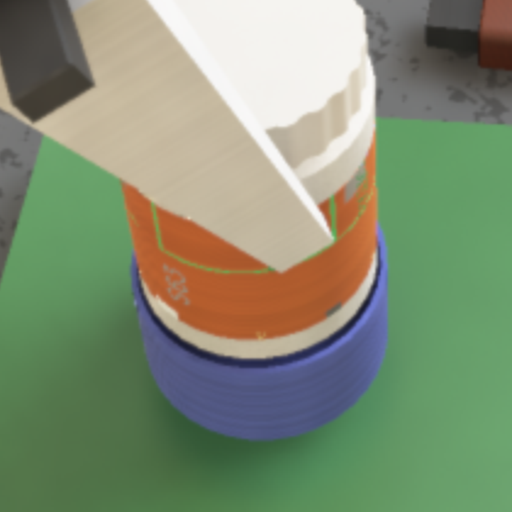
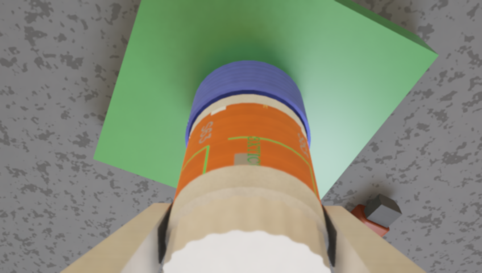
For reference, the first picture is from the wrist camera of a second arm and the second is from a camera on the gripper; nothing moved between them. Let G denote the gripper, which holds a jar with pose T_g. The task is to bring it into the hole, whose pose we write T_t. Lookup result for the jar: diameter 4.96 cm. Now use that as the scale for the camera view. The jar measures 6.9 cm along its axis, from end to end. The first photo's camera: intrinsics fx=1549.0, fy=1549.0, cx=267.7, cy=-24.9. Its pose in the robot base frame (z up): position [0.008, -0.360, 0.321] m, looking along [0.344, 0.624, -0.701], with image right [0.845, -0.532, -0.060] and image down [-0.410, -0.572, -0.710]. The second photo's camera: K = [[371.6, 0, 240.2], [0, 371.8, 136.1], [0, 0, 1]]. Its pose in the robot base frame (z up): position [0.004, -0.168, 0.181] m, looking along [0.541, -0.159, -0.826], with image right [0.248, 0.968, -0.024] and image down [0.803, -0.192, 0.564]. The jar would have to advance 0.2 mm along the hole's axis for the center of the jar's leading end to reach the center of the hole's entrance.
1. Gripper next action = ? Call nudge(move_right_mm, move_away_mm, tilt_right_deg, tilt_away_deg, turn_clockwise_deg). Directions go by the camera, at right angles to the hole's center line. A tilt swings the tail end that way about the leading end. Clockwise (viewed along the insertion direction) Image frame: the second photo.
nudge(-0.1, -0.1, 0, 0, 0)
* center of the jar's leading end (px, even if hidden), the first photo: x=258, y=259
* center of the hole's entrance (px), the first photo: x=258, y=260
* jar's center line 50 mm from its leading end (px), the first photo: x=241, y=103
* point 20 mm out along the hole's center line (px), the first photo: x=252, y=202
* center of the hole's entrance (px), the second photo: x=247, y=143
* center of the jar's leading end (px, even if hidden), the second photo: x=247, y=143
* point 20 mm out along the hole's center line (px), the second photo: x=247, y=173
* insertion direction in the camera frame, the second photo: [0.02, -0.56, 0.83]
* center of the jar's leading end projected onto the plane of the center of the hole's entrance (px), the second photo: x=247, y=143
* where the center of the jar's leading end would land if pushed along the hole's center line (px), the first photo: x=258, y=259
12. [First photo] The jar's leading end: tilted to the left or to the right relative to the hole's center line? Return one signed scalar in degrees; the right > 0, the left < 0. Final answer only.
0
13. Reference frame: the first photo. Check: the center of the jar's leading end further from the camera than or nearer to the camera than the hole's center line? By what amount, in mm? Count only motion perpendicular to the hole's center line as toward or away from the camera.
further, 0.1 mm
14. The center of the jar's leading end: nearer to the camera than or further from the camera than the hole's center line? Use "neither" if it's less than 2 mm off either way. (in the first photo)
neither
